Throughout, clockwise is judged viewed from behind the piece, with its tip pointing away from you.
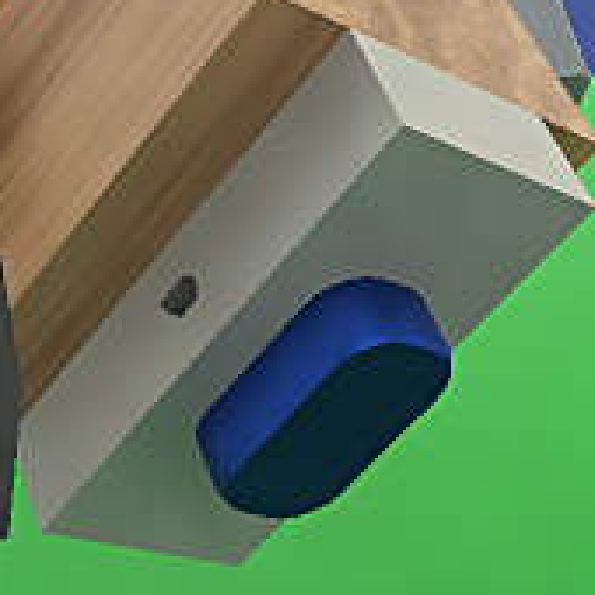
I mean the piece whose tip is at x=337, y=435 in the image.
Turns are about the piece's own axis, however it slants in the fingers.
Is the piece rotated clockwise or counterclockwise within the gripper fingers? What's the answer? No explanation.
counterclockwise
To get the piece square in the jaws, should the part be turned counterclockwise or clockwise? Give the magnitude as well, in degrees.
30 deg clockwise
